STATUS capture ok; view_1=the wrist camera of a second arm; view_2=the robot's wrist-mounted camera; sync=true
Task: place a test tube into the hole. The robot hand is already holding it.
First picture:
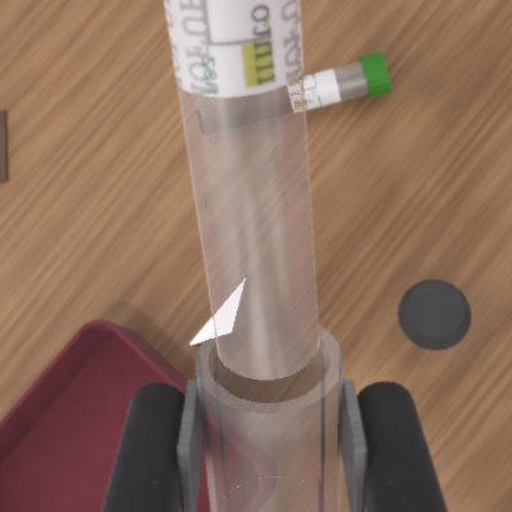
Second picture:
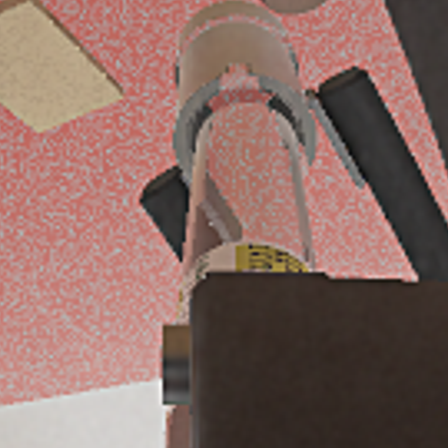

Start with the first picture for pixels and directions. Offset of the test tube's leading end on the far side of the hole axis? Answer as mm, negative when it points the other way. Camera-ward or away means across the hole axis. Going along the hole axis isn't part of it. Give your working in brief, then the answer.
The first picture: tip at [268, 347], hole at [268, 358]
The second picture: tip at [246, 147], hole at [245, 141]
Let g be the gap along the axis, d the offset away from the first picture's camera, and s the offset to the right in the first picture
s ≈ 0.0 mm
In the first picture it looks 2.2 mm out along the axis: 0.75 g + 0.67 d = 2.2
In the second picture it looks 1.2 mm out along the axis: 0.34 g - 0.85 d - 0.4 s = 1.2
Solving: g = 3.1 mm, d = -0.2 mm
So: -0.2
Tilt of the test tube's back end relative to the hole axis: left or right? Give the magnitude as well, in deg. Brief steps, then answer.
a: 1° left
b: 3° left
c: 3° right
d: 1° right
Tip at [268, 347]
50 mm back along its center line: [242, 105]
If it were straight, that would be at [258, 102]
The difference has a component of 15.6 px left
At about 6.37 px/mm, that's 15.6 / 6.37 = 2.4 mm
Its back end leans asin(2.4 / 50) = 3° that way, so its tip points right
So: b
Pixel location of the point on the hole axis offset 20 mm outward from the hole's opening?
[265, 273]
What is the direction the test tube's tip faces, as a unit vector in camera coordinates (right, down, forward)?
[0.11, 0.86, 0.50]
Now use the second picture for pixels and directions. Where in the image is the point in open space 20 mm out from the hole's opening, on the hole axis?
[250, 179]
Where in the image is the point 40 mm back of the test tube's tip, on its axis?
[249, 246]
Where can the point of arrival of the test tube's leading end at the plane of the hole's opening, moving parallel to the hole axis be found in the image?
[245, 141]
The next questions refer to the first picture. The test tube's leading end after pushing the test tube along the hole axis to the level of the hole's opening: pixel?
[269, 359]
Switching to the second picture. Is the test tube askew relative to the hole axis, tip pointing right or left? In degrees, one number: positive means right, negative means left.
2
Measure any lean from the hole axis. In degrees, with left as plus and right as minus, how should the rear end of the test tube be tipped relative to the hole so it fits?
-2°
